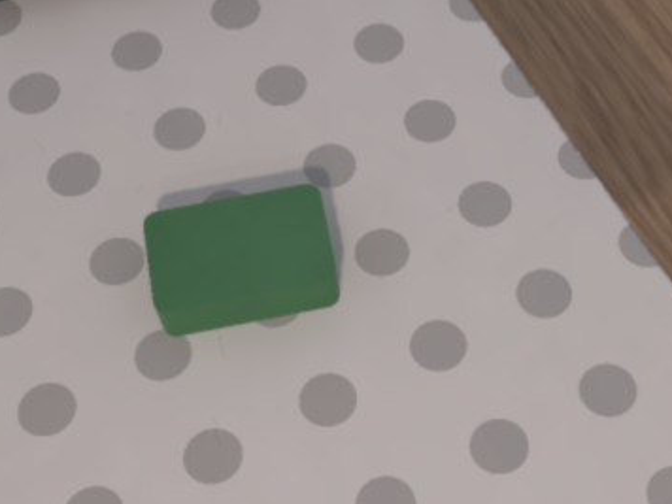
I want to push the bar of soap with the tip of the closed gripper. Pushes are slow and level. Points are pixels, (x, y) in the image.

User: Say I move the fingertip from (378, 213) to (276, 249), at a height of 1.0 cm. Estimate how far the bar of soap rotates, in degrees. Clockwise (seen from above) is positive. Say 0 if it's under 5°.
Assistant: 0
